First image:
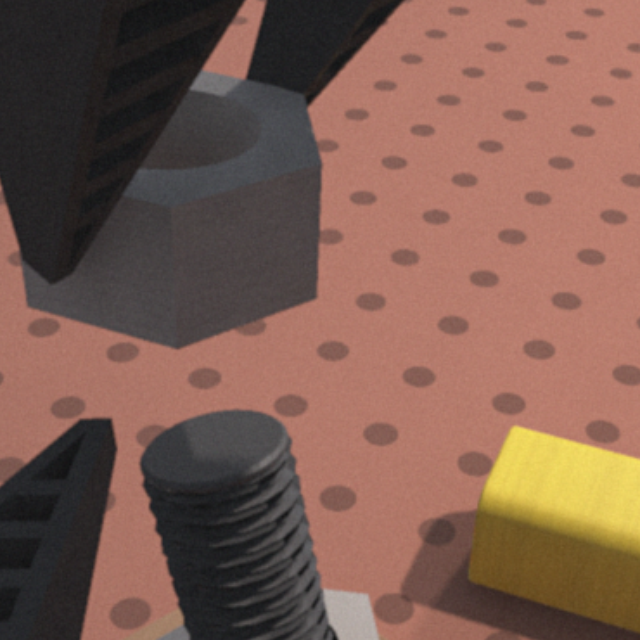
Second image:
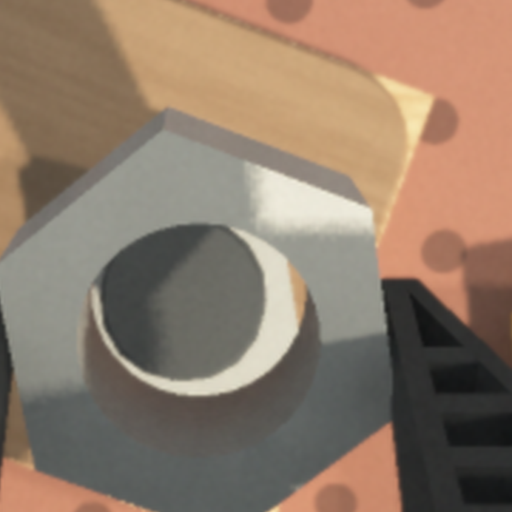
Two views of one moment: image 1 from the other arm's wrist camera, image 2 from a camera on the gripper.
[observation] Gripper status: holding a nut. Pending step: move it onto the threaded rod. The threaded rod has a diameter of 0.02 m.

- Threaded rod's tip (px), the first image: [212, 444]
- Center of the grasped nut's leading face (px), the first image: [172, 262]
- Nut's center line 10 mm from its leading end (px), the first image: [169, 185]
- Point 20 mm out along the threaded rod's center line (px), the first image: [176, 300]
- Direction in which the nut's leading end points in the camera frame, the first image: [-0.07, 0.77, 0.63]
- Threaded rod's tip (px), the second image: [183, 298]
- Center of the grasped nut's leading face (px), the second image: [198, 293]
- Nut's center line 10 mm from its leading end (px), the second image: [198, 321]
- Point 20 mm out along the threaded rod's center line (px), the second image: [186, 295]
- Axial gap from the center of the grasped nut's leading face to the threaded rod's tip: 24.3 mm
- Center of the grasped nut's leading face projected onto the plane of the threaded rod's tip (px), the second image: [192, 296]
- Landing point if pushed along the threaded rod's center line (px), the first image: [217, 439]
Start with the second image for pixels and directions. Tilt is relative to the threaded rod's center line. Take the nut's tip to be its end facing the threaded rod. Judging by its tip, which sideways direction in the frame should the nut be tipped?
Left
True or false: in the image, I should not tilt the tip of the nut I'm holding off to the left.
False
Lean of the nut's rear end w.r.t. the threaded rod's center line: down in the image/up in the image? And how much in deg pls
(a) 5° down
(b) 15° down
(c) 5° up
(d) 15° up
b
